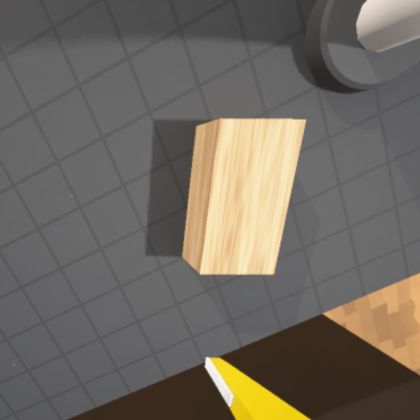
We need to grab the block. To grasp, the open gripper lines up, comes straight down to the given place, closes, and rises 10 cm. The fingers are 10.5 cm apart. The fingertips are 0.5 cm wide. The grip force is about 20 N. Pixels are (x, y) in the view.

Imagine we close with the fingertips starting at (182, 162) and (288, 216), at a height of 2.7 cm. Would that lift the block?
Yes.
